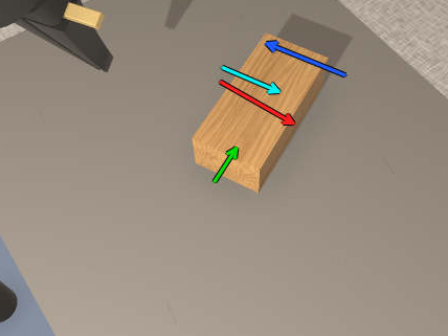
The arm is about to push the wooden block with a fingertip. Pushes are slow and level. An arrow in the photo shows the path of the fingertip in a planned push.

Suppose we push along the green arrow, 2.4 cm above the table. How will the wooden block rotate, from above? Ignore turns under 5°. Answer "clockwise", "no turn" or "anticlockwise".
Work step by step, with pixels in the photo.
The push goes from [214, 181] to [236, 148].
In the photo, it goes mostly up.
The center of mass is at [262, 110].
The push's line passes through the center of mass.
Pushing up, through the center of mass, slides it with almost no turn.
Answer: no turn
